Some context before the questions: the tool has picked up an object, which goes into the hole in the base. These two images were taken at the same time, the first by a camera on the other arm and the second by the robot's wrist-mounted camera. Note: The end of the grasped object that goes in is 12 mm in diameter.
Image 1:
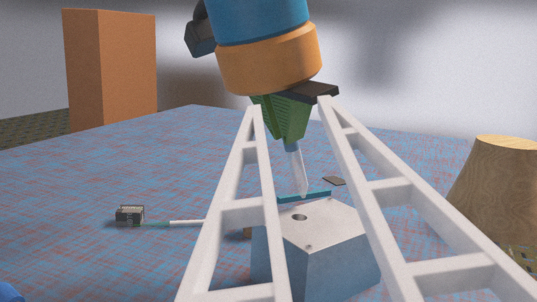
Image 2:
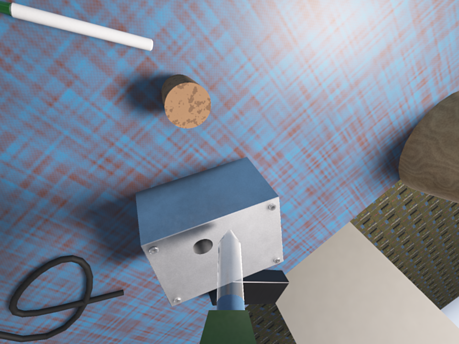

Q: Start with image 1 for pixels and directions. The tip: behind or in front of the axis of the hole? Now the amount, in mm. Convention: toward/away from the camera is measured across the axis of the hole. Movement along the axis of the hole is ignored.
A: Behind, 21.5 mm
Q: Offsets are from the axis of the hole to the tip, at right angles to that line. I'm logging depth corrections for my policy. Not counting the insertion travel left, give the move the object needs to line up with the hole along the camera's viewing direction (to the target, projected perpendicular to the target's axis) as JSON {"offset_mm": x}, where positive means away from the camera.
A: {"offset_mm": -21.5}
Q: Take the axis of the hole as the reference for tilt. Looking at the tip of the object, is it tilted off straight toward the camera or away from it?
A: Away
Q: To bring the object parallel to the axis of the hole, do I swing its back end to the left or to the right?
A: Right
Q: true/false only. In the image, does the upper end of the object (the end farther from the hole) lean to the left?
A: true
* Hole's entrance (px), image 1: [299, 217]
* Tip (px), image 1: [303, 197]
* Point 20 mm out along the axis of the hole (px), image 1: [301, 193]
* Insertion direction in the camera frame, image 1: [-0.05, 0.96, 0.27]
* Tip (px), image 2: [229, 231]
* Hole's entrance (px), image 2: [202, 246]
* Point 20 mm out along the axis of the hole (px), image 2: [211, 272]
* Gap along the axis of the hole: 8.6 mm
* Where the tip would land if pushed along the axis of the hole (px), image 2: [224, 221]
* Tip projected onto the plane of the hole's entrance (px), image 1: [302, 206]
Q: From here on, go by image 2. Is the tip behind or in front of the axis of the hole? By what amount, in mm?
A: In front, 12.4 mm
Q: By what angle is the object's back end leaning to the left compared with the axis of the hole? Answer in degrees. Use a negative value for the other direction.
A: 17
